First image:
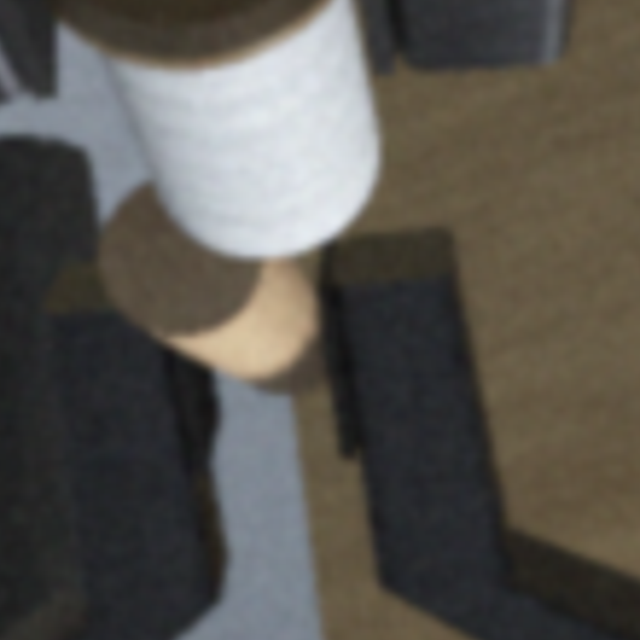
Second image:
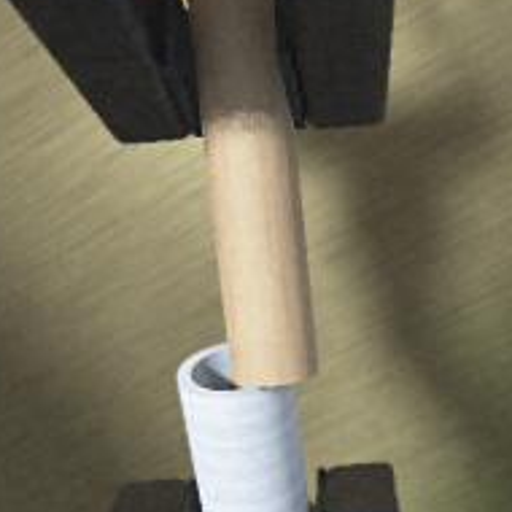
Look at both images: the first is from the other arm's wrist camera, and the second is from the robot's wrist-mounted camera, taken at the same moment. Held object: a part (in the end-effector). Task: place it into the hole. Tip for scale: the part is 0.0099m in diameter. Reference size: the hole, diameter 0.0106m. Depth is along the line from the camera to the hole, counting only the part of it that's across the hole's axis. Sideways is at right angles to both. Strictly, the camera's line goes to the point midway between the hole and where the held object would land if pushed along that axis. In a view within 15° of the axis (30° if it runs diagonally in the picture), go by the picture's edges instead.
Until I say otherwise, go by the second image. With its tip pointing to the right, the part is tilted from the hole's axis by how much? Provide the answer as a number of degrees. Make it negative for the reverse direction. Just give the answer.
-2
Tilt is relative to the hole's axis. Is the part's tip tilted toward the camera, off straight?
Yes.
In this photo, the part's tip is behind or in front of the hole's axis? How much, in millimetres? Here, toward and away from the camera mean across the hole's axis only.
in front, 6.3 mm
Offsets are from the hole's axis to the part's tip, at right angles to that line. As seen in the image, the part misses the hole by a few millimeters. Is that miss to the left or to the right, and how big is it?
To the right, 4.6 mm
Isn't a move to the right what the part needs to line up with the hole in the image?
No
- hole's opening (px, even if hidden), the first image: (265, 152)
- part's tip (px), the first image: (181, 255)
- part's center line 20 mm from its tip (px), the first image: (232, 295)
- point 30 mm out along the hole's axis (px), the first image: (324, 341)
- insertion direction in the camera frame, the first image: [0.01, -0.30, -0.96]
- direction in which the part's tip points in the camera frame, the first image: [0.02, -0.01, -1.00]
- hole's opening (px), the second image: (234, 368)
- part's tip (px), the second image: (275, 375)
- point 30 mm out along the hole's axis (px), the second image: (195, 122)
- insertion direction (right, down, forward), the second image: [0.05, 0.87, 0.48]
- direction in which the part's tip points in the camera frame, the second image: [0.08, 0.97, 0.21]
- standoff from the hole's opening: 1.7 mm
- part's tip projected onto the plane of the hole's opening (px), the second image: (277, 388)
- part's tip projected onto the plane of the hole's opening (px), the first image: (176, 243)
